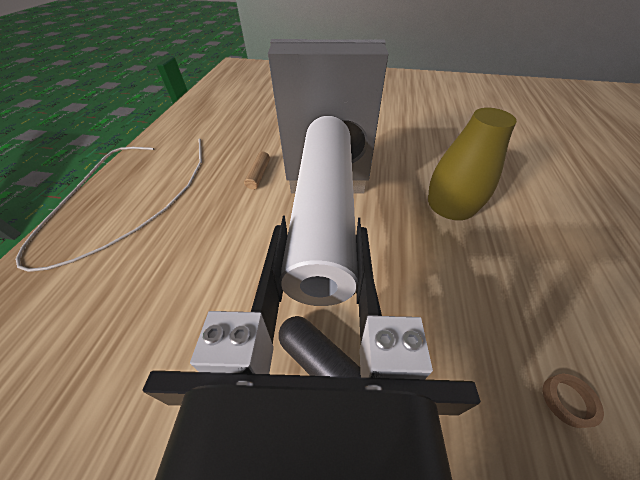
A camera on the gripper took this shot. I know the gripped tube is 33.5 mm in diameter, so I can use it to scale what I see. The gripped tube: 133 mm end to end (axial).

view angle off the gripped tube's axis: 26.0°

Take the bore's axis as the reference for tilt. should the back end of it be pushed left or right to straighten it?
right

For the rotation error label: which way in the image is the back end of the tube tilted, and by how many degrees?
Left, 1.8°
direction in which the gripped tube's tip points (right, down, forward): [0.03, -0.74, 0.67]
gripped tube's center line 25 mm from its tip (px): (327, 155)

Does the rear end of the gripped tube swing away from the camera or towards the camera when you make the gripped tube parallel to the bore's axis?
away

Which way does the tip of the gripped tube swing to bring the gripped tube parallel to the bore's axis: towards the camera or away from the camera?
towards

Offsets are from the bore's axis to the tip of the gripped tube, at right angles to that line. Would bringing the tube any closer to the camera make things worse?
Yes
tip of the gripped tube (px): (328, 138)
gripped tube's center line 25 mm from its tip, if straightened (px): (328, 157)
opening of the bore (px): (343, 144)
